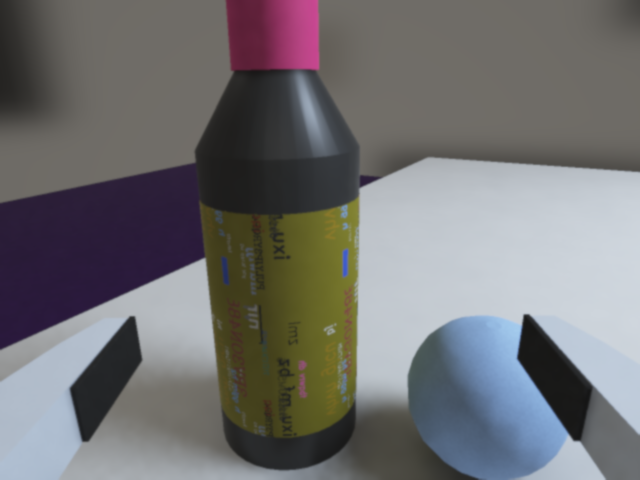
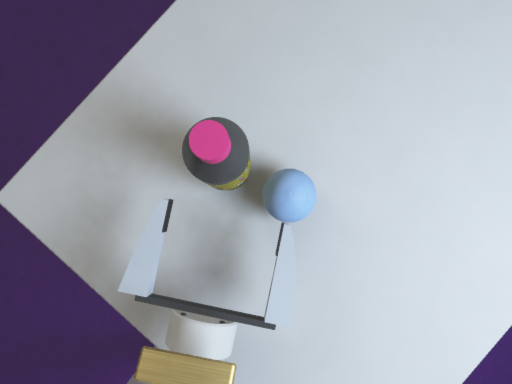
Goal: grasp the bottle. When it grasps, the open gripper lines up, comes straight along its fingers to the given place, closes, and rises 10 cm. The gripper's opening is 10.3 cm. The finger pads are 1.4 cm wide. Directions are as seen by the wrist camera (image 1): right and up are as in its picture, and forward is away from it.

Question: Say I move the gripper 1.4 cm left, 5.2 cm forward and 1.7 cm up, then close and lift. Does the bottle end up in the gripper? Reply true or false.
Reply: true

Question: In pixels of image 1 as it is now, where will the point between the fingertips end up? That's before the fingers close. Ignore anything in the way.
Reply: [288, 263]

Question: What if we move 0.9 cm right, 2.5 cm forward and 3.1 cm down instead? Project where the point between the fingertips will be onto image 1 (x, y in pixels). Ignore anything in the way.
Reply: [355, 414]

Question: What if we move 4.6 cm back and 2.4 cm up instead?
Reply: [333, 253]
